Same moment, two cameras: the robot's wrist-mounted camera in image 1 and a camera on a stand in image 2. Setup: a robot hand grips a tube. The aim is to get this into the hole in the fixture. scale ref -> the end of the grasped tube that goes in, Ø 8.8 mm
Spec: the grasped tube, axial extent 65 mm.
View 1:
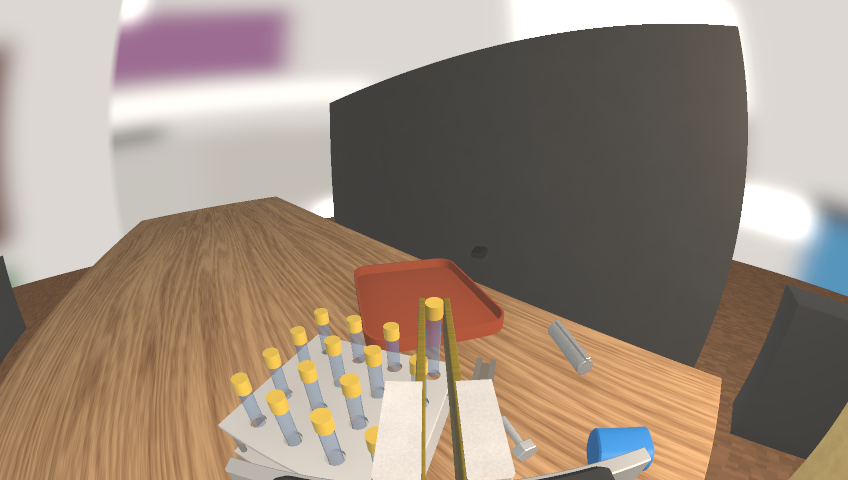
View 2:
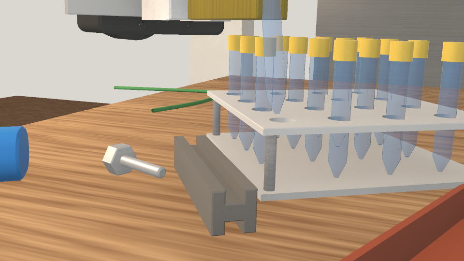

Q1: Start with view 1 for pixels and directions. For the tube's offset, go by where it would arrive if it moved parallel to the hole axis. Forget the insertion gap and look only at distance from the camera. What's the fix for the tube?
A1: Move it away from the camera.
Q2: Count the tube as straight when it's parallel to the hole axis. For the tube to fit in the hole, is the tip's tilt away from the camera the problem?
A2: Yes
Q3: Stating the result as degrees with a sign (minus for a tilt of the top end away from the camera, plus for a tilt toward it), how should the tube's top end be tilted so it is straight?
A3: -9°
